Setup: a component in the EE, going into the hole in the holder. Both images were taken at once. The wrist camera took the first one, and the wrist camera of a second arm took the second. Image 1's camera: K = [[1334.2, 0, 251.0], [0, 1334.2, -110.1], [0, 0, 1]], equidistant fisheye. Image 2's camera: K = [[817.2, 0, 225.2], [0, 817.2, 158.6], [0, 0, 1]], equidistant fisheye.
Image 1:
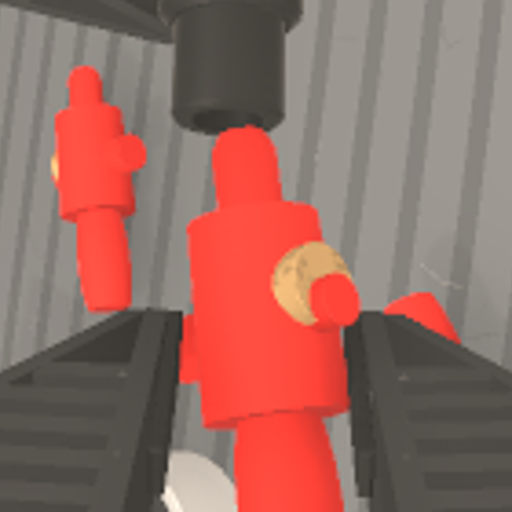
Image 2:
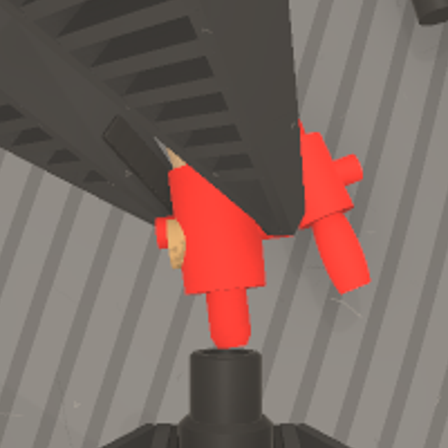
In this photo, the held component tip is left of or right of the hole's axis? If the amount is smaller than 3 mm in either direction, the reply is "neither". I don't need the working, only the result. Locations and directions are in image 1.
neither

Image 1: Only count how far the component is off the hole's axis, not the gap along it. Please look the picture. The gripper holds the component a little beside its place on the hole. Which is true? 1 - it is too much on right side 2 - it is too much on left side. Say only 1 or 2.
1

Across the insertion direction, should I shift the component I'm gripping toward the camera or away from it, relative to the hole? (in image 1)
I should shift it toward the camera.

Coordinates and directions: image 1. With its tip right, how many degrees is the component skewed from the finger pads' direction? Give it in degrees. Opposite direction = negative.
-8

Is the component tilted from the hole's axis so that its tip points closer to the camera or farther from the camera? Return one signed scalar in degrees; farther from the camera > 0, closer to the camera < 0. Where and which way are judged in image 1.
2

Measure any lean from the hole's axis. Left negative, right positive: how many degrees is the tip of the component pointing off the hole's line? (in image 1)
-8°

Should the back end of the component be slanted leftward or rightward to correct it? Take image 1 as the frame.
It should be slanted leftward.
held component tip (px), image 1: (241, 134)
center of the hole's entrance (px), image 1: (227, 121)
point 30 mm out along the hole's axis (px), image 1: (219, 477)
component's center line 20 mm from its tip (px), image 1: (271, 362)
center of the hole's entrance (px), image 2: (225, 352)
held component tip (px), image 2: (232, 346)
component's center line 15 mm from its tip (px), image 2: (219, 238)
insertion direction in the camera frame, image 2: [0.00, 0.99, -0.10]
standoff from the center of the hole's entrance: 0 mm
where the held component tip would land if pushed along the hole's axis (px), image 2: (232, 349)
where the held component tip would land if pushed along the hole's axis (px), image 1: (241, 130)

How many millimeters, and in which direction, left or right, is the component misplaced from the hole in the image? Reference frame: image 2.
1 mm, right
